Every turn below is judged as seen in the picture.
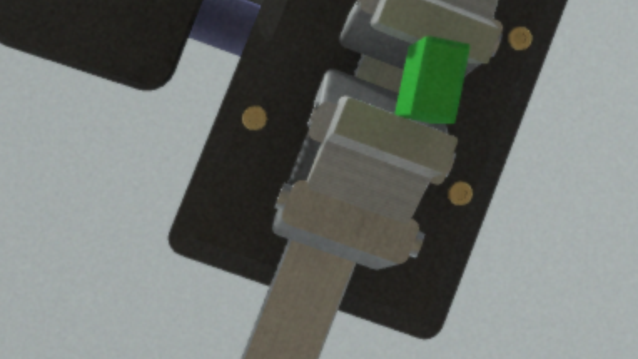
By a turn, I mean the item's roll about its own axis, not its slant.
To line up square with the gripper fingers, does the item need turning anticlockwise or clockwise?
clockwise
